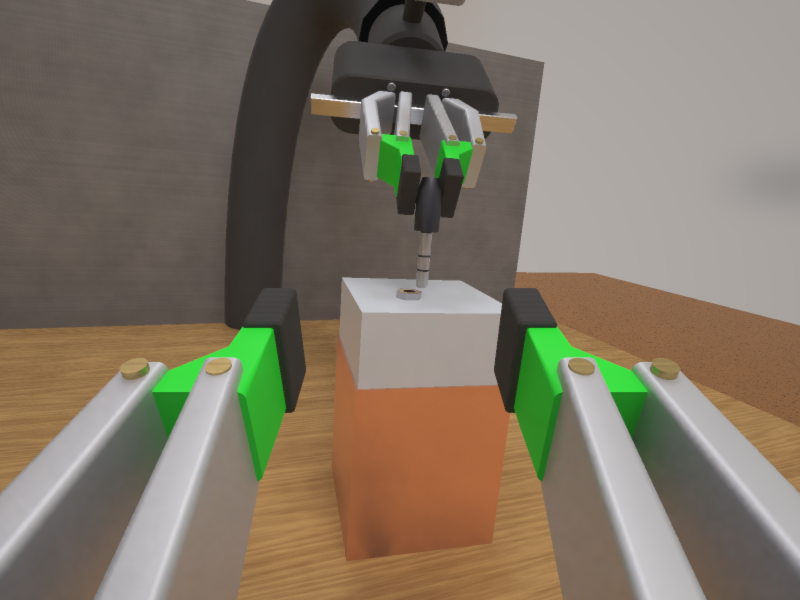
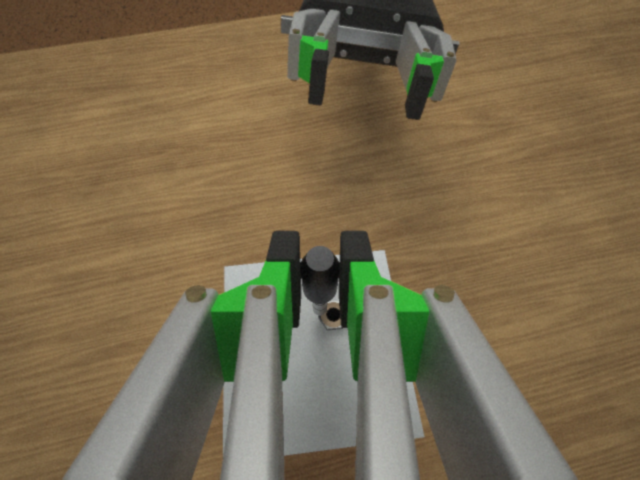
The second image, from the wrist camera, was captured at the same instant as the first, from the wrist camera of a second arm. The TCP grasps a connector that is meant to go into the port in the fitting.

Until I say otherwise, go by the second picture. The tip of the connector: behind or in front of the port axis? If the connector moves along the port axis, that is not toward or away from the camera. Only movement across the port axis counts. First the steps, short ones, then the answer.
The second picture: tip at (319, 309), port at (333, 314)
The first picture: tip at (421, 287), port at (409, 291)
Let g be the gap along the axis, d the offset away from the second picture's camera, and s the offset to the right in the second picture
s ≈ -6.3 mm
In the second picture it looks 1.5 mm out along the axis: 0.26 g + 0.96 d + 0.07 s = 1.5
In the first picture it looks 2.6 mm out along the axis: 0.98 g - 0.21 d - 0.02 s = 2.6
Solving: g = 2.8 mm, d = 1.3 mm
Final answer: Behind
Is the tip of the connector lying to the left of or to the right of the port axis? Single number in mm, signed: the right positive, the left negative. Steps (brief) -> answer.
Tip at (319, 309), port at (333, 314)
Gap along the axis ≈ 2.8 mm
Pushed straight in, it lands at (319, 310)
Its miss has a component of 13.8 px to the left
Scale that way ≈ 2.2 px/mm
Offset = 13.8 / 2.2 = 6.3 mm
Final answer: -6.3
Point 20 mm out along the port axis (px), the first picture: (412, 254)
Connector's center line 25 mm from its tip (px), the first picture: (425, 240)
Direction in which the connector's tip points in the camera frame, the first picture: [-0.07, 0.97, 0.23]
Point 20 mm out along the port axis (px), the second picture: (335, 301)
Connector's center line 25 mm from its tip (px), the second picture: (319, 291)
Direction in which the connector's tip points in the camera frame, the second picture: [0.00, 0.45, 0.89]
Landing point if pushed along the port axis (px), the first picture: (421, 292)
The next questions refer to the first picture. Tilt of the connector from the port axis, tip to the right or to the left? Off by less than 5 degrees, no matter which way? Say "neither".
neither
